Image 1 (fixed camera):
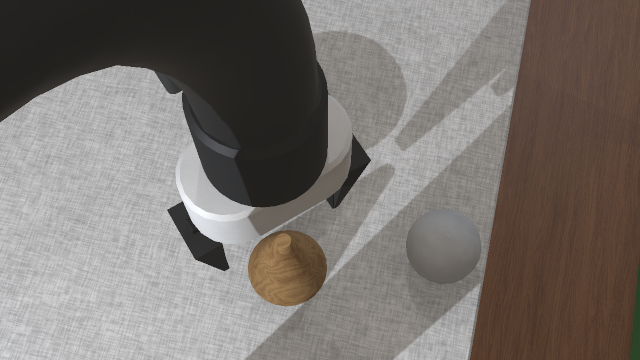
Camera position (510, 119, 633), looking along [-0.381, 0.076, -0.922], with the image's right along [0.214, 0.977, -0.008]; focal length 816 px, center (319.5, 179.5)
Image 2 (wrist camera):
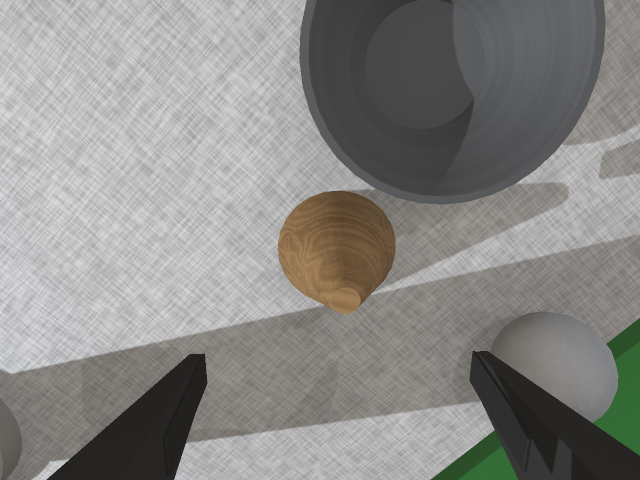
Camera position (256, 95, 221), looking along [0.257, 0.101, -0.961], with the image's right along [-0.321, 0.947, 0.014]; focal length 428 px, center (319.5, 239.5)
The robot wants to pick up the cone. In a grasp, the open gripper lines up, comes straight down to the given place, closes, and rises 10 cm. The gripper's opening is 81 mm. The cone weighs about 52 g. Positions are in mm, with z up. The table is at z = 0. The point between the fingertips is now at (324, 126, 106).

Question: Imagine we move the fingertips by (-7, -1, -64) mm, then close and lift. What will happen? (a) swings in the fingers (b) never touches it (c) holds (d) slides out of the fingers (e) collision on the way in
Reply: c

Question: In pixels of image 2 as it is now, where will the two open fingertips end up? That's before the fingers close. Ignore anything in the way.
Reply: (242, 272) and (423, 271)
